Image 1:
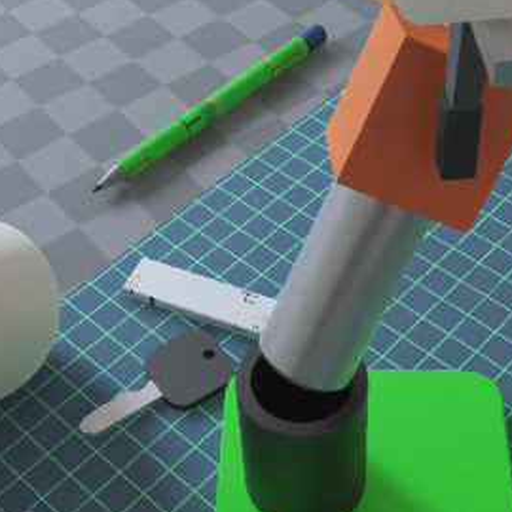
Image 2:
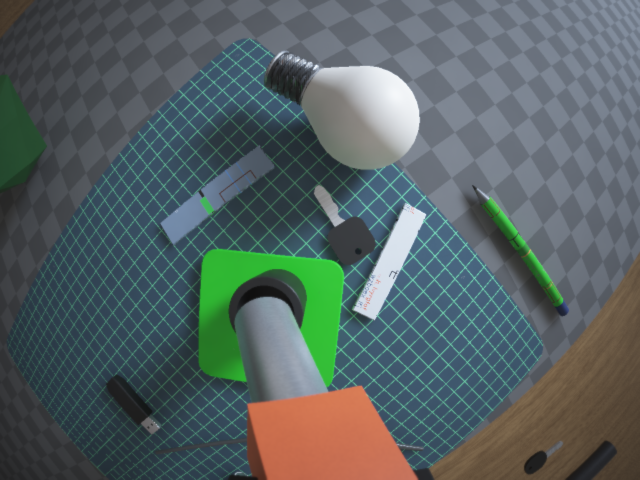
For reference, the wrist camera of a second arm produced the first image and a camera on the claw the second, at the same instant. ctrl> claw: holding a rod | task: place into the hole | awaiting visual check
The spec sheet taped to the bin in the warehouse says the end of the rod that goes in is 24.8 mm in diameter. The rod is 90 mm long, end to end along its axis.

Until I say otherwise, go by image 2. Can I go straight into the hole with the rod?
No. Swing the rod's back end 19° to the left and 26° toward the top of the picture, pivoting on its leading end. Then push it straight in.
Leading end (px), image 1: [301, 364]
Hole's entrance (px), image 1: [301, 379]
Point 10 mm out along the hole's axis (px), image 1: [300, 354]
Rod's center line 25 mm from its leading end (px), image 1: [342, 281]
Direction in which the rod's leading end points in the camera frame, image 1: [-0.38, 0.87, 0.31]
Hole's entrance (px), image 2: [265, 314]
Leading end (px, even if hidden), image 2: [262, 317]
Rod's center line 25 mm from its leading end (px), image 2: [276, 360]
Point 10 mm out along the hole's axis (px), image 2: [261, 319]
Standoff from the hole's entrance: 5.9 mm
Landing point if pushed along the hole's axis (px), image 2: [265, 314]
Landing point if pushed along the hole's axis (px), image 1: [302, 379]
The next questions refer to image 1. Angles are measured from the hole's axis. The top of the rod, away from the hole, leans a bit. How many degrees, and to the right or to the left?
25° to the right
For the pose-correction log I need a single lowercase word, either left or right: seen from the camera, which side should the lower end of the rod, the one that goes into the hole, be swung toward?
right
